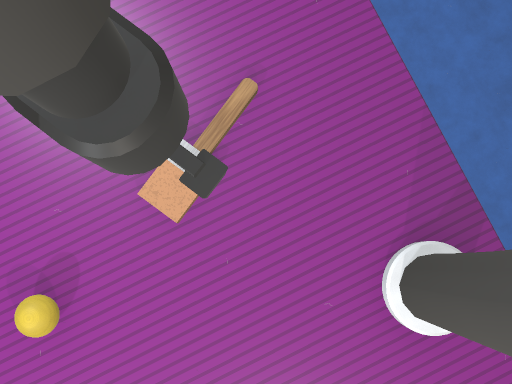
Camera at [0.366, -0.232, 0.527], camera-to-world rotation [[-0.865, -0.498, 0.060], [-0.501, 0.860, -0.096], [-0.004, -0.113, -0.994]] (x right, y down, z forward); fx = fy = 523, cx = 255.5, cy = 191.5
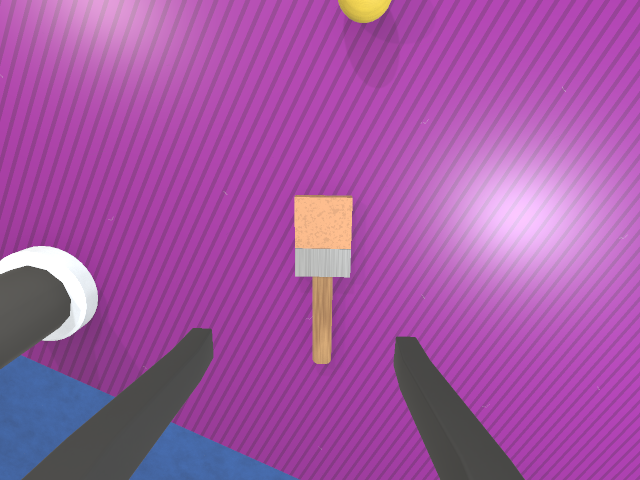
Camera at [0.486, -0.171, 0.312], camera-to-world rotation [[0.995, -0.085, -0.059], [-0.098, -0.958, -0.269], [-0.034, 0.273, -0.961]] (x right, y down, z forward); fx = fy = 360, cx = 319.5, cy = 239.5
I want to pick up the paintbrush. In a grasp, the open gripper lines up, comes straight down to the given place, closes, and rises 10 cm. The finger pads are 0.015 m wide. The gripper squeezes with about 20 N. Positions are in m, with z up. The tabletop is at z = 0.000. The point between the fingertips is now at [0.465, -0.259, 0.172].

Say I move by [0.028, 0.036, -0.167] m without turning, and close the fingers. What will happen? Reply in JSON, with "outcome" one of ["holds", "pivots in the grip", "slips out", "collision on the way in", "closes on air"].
{"outcome": "collision on the way in"}

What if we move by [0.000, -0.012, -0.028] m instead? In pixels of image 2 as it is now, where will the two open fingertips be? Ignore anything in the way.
[233, 333] and [386, 340]

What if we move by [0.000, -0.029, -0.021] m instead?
[234, 370] and [389, 377]

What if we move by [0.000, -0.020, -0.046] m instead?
[244, 330] and [382, 336]

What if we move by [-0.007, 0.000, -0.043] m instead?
[225, 302] and [370, 308]
